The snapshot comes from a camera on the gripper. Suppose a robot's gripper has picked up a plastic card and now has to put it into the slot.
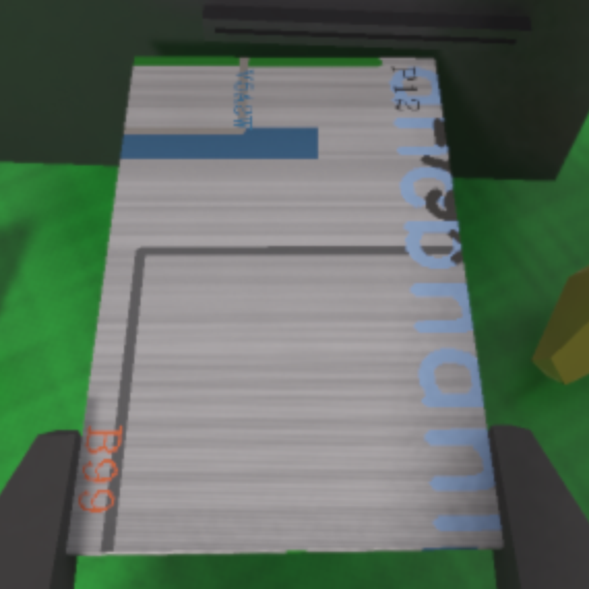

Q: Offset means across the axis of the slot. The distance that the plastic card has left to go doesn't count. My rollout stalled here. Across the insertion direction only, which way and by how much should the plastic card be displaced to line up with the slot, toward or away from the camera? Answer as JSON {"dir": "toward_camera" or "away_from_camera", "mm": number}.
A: {"dir": "toward_camera", "mm": 2.5}
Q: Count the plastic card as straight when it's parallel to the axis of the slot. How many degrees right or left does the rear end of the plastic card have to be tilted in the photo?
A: 2° left.
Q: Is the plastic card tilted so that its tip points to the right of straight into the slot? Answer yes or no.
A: no
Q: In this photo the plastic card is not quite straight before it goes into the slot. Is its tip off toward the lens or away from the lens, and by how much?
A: Away from the lens, 3°
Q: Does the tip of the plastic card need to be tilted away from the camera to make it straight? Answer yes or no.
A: no
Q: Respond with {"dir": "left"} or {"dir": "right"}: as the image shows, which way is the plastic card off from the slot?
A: {"dir": "left"}
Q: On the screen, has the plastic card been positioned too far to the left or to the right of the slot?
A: It has been positioned too far to the left.
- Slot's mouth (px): (366, 36)
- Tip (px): (285, 58)
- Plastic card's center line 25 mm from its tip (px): (285, 166)
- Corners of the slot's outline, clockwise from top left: (220, 28), (511, 38), (509, 43), (221, 33)
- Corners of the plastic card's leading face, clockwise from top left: (142, 56), (426, 57), (425, 61), (143, 59)
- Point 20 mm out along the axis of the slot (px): (367, 124)
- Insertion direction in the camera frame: [0.02, -0.87, 0.49]
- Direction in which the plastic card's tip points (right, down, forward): [-0.02, -0.84, 0.54]
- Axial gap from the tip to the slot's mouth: 3.4 mm
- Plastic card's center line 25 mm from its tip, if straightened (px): (279, 172)
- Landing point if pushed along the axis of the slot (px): (286, 44)
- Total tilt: 4°
